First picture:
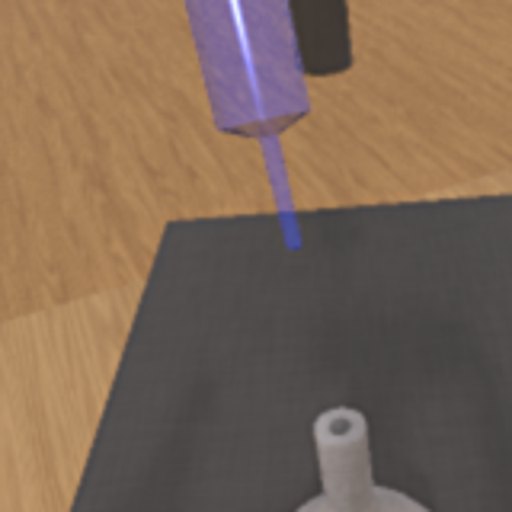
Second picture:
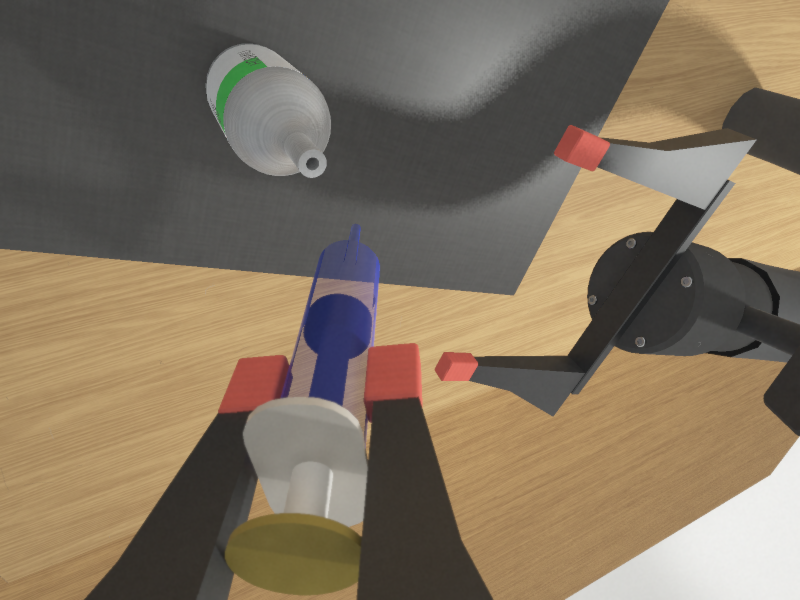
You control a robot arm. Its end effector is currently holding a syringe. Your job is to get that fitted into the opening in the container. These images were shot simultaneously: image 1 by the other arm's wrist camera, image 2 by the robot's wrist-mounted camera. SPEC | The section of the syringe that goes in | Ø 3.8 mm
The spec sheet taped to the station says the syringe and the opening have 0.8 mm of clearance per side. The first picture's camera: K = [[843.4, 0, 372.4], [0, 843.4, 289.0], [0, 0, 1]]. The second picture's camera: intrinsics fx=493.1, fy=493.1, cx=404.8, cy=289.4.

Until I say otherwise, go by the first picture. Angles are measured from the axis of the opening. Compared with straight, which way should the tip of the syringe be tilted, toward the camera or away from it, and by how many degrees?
Away from the camera, 25.2°

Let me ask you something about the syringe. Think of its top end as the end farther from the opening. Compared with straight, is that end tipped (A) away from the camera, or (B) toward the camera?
A

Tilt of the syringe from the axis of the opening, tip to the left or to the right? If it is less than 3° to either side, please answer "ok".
Right

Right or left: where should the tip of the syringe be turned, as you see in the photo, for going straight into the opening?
left

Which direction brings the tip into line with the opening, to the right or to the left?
Right
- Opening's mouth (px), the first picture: [340, 426]
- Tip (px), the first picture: [295, 248]
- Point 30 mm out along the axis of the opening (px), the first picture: [325, 321]
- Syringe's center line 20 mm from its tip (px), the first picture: [270, 143]
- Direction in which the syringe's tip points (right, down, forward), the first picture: [0.21, 0.96, 0.19]
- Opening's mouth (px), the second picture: [312, 163]
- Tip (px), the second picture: [356, 227]
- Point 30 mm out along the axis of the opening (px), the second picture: [337, 194]
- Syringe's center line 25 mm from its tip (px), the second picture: [348, 268]
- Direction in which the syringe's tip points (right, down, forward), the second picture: [0.00, -0.57, 0.82]
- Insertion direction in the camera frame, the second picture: [-0.43, -0.54, 0.72]
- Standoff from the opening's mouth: 48.6 mm
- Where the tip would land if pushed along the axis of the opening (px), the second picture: [312, 173]
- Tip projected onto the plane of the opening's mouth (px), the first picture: [323, 430]
